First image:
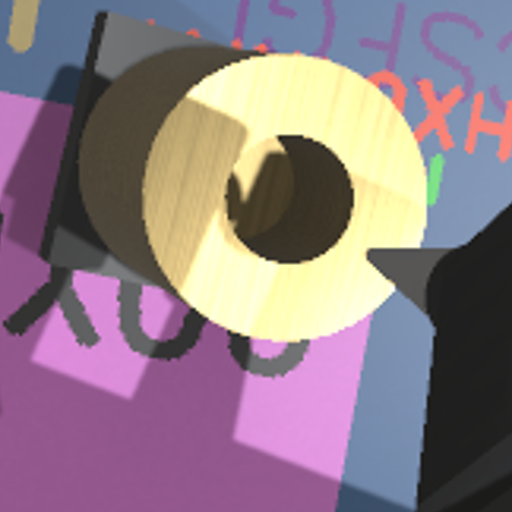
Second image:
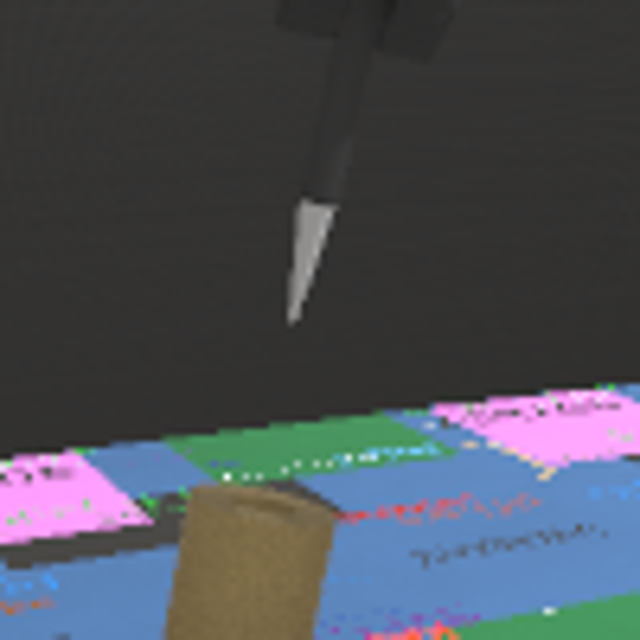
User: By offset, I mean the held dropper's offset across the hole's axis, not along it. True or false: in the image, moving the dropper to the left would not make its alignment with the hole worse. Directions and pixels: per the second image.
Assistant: False
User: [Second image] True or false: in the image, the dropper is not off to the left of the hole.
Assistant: False
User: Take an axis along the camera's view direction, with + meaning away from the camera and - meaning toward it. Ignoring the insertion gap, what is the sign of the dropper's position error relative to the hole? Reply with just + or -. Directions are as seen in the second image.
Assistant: -
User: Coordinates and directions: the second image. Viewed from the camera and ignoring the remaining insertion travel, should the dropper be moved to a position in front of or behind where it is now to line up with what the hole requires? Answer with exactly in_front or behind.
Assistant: behind
